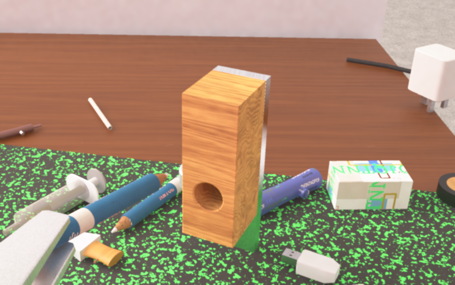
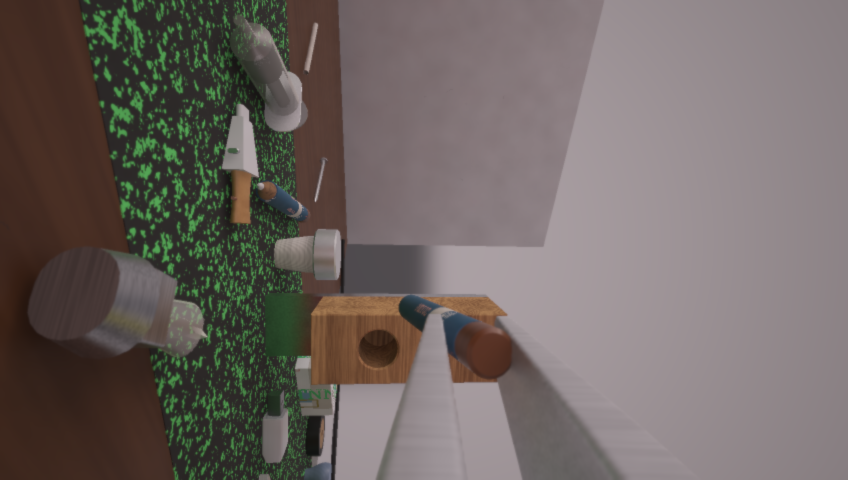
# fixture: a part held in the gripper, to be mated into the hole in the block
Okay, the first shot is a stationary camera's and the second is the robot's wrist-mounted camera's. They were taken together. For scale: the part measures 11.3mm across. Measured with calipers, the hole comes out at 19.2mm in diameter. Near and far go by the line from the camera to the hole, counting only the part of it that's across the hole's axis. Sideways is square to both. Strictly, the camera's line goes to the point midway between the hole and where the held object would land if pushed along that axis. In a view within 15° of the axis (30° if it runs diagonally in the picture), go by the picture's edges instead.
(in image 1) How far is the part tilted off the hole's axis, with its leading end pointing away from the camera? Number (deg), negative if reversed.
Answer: +1
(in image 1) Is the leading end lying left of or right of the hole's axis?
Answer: left
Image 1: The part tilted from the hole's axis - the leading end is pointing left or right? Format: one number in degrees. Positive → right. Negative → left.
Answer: +10
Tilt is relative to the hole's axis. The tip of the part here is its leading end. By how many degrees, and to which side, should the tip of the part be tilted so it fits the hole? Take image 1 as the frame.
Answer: 10° to the left
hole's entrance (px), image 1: [207, 197]
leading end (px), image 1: [168, 174]
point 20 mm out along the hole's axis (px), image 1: [192, 214]
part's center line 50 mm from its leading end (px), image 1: [111, 204]
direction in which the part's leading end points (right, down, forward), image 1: [0.52, -0.28, 0.81]
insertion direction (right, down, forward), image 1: [0.41, -0.42, 0.81]
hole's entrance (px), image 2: [378, 349]
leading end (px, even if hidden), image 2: [405, 304]
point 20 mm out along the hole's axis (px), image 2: [377, 364]
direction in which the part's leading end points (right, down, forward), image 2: [-0.21, 0.05, 0.98]
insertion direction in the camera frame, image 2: [-0.09, -0.08, 0.99]
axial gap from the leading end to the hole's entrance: 5.5 mm
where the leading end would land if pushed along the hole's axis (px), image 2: [404, 301]
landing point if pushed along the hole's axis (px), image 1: [172, 170]
